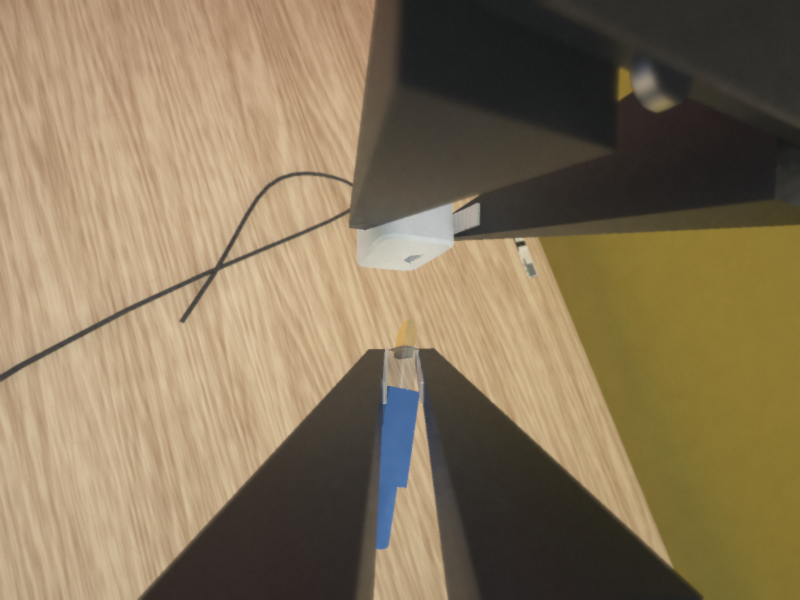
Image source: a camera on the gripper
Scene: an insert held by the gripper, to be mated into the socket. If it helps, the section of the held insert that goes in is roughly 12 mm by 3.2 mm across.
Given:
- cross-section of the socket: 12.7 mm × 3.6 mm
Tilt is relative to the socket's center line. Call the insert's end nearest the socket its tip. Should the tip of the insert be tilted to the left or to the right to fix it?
The tip should be tilted to the left.
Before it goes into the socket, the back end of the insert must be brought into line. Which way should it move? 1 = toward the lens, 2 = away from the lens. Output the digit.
2
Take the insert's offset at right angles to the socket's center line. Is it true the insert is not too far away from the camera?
No
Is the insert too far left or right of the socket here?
left
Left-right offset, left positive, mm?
2 mm
